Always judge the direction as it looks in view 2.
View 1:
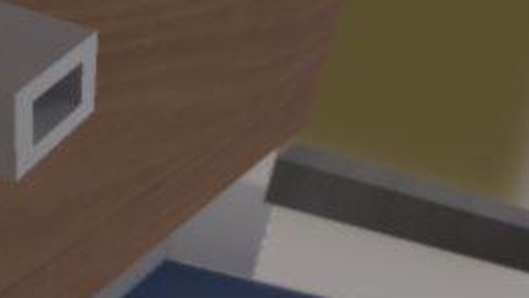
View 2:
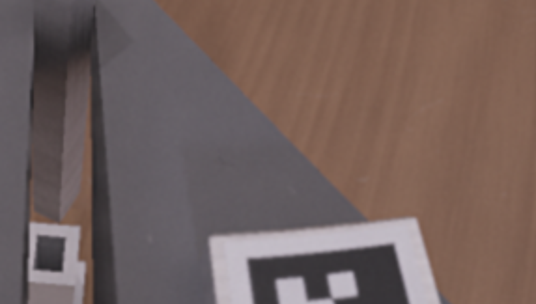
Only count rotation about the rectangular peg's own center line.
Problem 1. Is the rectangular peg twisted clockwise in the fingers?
yes
